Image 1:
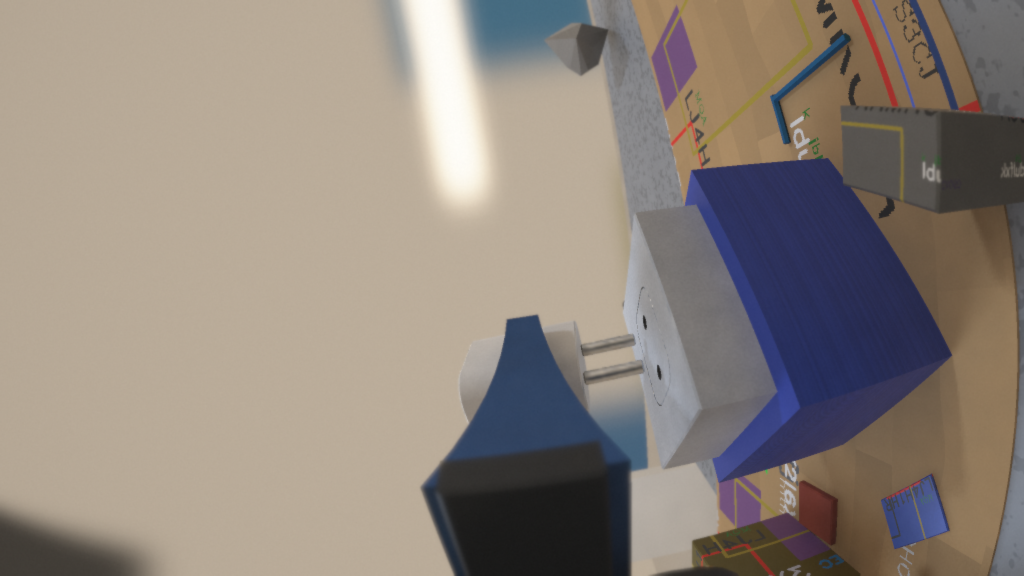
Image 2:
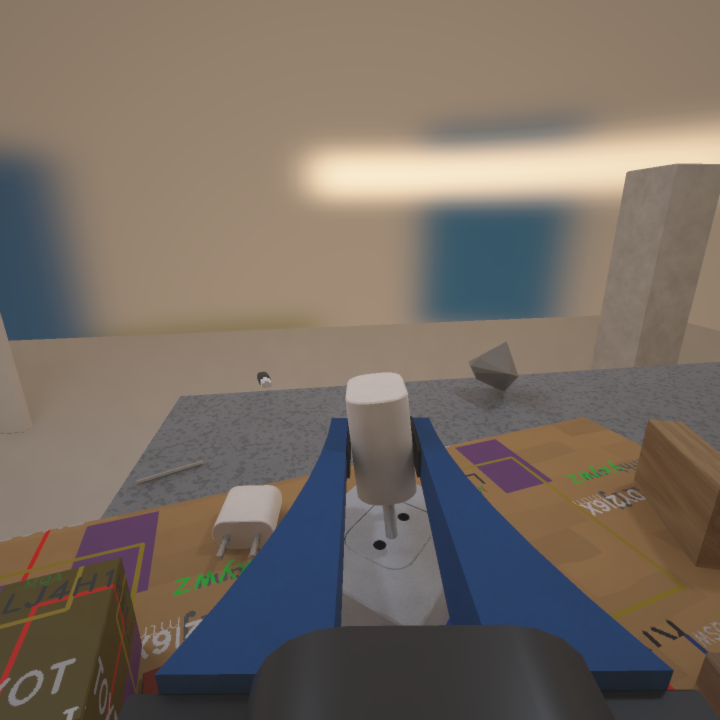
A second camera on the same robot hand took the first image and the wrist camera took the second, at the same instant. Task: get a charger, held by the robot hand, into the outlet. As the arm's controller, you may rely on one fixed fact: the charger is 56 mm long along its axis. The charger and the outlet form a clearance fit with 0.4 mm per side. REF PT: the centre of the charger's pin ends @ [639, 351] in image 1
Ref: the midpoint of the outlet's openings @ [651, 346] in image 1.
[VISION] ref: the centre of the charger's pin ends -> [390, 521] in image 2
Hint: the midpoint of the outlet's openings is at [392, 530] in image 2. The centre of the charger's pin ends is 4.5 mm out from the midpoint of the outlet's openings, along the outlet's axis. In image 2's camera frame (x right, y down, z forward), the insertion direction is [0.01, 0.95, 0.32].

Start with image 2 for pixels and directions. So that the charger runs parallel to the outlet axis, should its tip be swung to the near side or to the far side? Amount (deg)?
far side, 6°

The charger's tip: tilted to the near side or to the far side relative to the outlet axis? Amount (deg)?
near side, 6°

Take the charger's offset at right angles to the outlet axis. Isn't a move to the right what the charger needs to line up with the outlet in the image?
Yes

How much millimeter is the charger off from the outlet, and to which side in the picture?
1 mm to the left

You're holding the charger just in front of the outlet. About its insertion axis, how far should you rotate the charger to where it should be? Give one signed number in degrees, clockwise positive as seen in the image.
+35°

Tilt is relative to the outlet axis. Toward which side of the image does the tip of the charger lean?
Right

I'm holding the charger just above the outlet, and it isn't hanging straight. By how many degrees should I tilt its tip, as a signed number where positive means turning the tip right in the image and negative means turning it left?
-7°
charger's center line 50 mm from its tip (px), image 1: [491, 381]
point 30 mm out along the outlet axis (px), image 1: [561, 361]
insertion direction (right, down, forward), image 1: [0.99, -0.15, -0.05]
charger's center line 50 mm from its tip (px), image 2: [377, 401]
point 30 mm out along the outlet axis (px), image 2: [393, 465]
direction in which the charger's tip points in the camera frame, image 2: [0.11, 0.97, 0.21]
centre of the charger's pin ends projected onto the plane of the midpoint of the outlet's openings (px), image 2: [389, 530]
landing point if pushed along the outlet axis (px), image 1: [652, 349]

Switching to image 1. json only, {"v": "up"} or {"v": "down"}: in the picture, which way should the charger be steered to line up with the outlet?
{"v": "up"}

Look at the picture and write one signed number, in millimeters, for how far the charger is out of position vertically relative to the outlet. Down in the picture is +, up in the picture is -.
+1 mm
